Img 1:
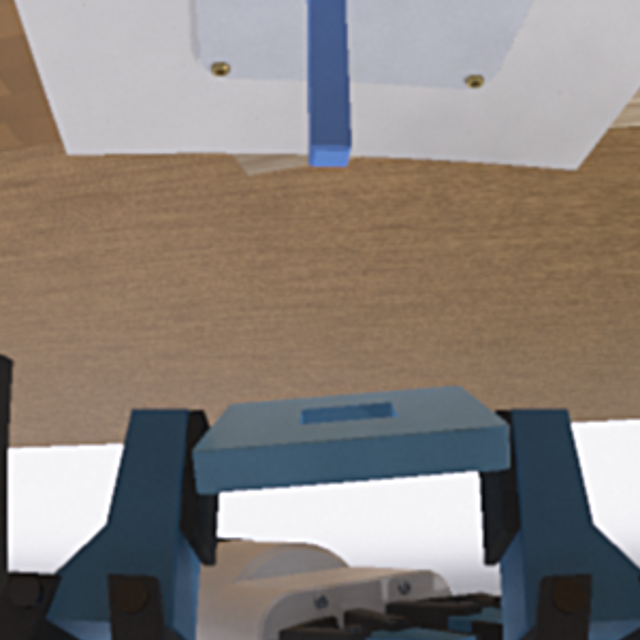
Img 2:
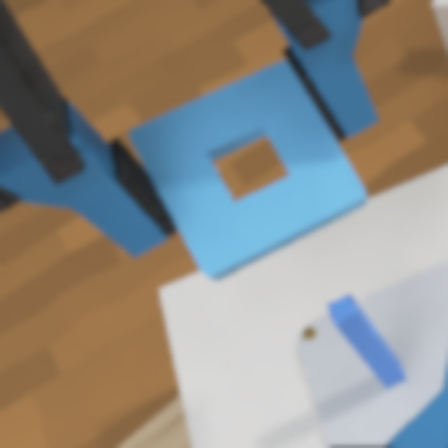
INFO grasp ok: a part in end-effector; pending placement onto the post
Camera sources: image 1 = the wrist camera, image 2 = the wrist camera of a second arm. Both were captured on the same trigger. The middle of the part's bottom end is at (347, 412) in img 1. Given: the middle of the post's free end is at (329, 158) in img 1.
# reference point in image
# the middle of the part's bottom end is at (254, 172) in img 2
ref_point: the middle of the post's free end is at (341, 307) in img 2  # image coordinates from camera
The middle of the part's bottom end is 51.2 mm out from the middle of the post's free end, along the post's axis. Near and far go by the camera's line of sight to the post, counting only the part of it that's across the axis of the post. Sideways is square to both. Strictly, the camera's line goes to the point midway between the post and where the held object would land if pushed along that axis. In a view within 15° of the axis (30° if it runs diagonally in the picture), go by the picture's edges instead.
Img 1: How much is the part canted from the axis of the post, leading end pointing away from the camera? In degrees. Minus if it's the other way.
-21
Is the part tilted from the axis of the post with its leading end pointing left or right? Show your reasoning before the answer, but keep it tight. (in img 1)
Leading end at (347, 412)
10 mm back along its center line: (352, 476)
If it were straight, that would be at (349, 477)
The difference has a component of 3.3 px right
At about 6.56 px/mm, that's 3.3 / 6.56 = 0.5 mm
Its back end leans asin(0.5 / 10) = 3° that way, so its leading end points left
=> Left
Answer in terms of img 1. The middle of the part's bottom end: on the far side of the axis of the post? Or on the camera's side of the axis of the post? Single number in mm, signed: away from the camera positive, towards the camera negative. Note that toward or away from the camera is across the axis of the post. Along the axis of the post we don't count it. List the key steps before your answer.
Img 1: leading end at (347, 412), post at (329, 158)
Img 2: leading end at (254, 172), post at (341, 307)
Let g be the gap along the axis, d the offset away from img 1's camera, and s the offset to the right in img 1
s ≈ 1.7 mm
In img 1 it looks 38.1 mm out along the axis: 0.87 g + 0.5 d = 38.1
In img 2 it looks 39.5 mm out along the axis: 0.58 g - 0.81 d - 0.11 s = 39.5
Solving: g = 51.0 mm, d = -12.5 mm
=> -12.5
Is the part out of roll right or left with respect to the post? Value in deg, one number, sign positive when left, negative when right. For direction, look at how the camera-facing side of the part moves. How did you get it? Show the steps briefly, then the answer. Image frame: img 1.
Across its leading end, its midline runs from (212, 423) to (482, 401)
Matched to the post, that would run from (210, 426) to (478, 399)
So it's rolled about 7° left
=> 7
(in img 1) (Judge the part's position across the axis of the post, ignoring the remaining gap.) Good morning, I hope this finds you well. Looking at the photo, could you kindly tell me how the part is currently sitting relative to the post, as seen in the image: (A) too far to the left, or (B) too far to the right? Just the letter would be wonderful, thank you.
B
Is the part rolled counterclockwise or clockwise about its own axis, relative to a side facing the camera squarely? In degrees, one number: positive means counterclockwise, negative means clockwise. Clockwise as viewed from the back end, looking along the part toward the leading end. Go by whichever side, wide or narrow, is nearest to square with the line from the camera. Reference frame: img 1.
-1
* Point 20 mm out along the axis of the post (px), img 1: (332, 256)
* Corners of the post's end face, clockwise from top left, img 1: (315, 150), (347, 151), (343, 166), (312, 166)
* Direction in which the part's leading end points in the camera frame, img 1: [-0.08, -0.99, -0.15]
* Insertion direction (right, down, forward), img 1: [-0.03, -0.97, 0.22]
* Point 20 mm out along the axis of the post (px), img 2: (315, 273)
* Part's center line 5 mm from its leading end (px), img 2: (249, 165)
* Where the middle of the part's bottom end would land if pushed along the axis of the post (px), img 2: (330, 274)
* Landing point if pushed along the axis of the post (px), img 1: (338, 123)
